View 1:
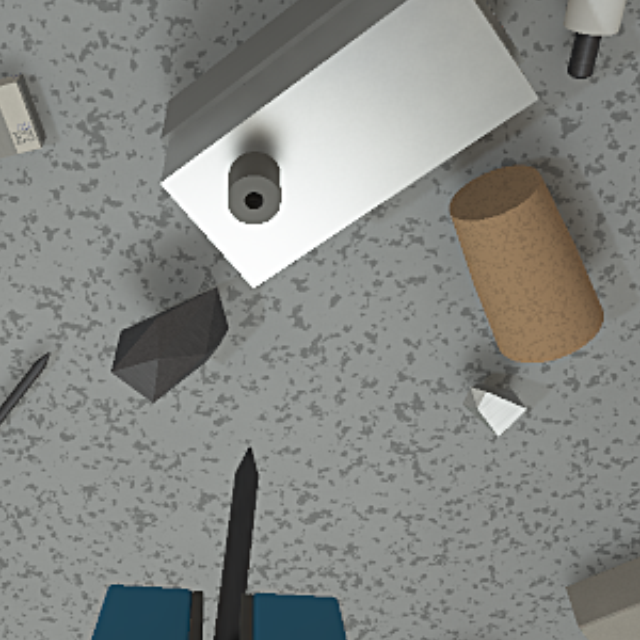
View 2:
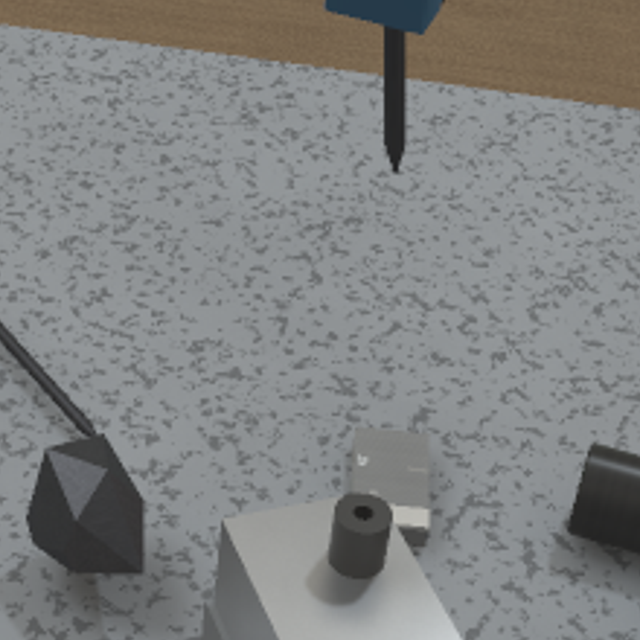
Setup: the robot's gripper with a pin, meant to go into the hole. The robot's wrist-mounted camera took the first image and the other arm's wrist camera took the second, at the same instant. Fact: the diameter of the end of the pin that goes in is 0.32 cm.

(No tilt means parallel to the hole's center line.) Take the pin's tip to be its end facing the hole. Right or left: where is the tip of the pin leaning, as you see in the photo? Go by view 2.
right
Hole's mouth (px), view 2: (363,512)
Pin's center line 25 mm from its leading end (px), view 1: (231,604)
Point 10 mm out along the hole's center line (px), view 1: (253,224)
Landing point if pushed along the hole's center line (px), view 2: (344,508)
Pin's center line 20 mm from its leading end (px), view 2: (394,49)
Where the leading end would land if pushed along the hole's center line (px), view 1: (255,217)
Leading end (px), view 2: (395,173)
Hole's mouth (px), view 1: (254,200)
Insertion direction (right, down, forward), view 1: [0.06, -0.55, 0.84]
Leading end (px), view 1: (250,448)
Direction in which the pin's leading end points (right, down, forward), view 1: [0.13, -0.67, 0.73]
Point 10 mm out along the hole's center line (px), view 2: (370,470)
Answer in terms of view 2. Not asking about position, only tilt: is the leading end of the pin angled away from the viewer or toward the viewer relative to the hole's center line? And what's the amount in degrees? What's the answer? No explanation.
Toward, 6°
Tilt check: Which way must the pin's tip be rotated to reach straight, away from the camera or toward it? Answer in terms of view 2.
The tip must be rotated 6° away from the camera.
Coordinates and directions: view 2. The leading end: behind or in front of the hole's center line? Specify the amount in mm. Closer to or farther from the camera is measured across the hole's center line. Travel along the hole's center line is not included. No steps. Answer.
Behind, 0.4 mm
